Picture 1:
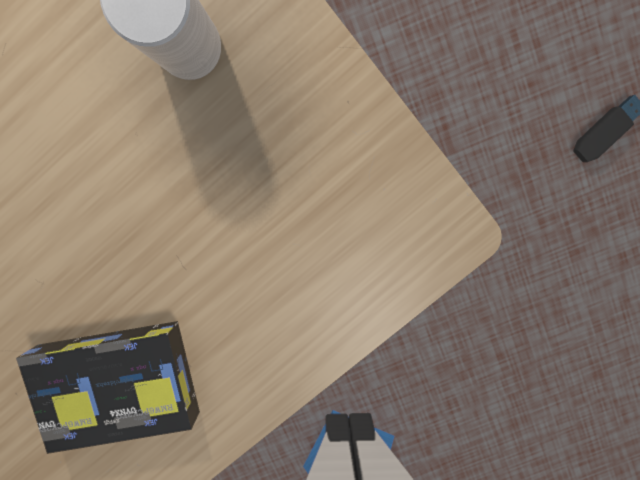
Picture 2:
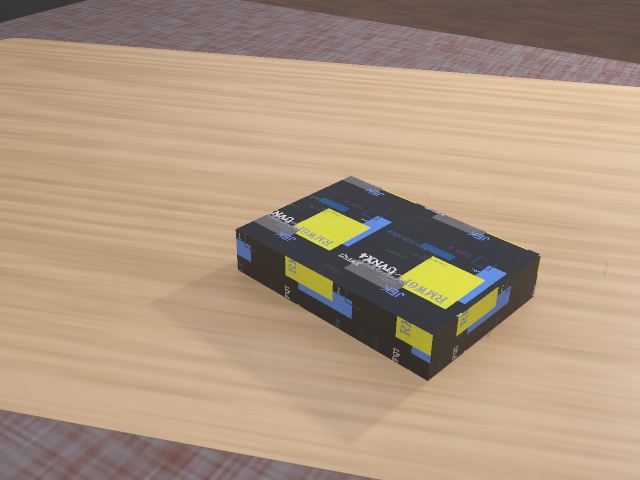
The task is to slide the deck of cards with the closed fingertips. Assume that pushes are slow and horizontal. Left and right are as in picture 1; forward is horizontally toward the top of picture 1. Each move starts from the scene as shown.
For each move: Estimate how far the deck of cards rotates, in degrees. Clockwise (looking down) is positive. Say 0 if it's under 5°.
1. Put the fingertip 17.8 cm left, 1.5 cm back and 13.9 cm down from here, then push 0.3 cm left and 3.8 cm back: -19
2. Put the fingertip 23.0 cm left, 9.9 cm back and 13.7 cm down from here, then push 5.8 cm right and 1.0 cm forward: -9
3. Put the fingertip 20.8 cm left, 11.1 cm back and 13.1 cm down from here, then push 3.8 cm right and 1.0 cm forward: -11
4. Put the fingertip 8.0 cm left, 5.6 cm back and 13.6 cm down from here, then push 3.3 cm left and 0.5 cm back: 0
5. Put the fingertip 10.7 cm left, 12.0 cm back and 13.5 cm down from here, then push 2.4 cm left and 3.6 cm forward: 0
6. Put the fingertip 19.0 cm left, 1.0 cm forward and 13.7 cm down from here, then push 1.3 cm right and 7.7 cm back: -27
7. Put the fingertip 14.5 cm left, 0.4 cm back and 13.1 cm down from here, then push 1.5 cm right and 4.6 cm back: 17
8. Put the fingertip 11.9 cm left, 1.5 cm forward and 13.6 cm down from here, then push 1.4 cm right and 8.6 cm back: 40
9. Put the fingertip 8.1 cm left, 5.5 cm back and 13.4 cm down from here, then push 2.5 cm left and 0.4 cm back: 0
